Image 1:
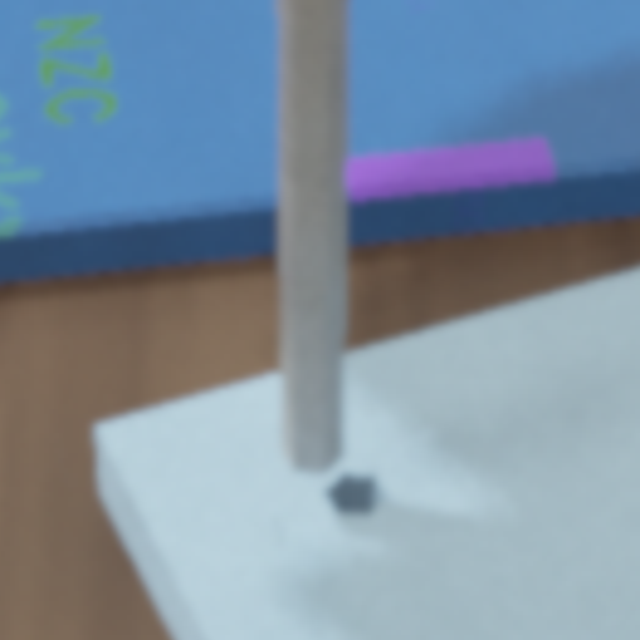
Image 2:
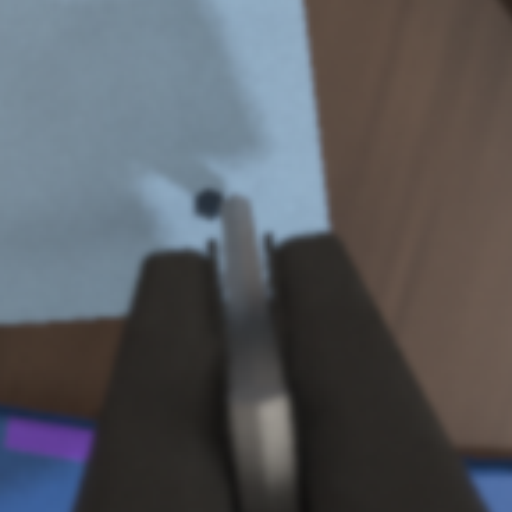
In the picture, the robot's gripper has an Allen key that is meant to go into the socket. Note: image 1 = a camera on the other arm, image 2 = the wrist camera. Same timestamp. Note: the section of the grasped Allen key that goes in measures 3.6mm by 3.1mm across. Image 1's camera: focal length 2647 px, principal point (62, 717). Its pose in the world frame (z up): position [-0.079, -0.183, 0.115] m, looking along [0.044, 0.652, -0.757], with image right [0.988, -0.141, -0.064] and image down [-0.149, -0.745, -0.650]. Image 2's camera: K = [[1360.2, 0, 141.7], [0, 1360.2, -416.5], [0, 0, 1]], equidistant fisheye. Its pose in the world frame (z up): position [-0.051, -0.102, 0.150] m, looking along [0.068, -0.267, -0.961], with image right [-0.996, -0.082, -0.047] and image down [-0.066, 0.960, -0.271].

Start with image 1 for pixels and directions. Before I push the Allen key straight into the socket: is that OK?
Not yet. Shift the Allen key 2.5 mm right and 1.0 mm to the far side. Then slide it straight in.
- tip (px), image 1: (312, 457)
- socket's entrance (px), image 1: (355, 494)
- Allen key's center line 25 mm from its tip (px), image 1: (313, 87)
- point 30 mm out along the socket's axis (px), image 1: (367, 59)
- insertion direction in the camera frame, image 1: [0.06, 0.65, 0.76]
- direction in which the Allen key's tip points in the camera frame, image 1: [0.07, 0.66, 0.75]
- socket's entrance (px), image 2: (209, 204)
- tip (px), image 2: (236, 209)
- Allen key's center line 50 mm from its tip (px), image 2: (252, 350)
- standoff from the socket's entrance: 3.9 mm
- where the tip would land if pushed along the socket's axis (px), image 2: (235, 202)
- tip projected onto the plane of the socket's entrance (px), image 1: (312, 506)
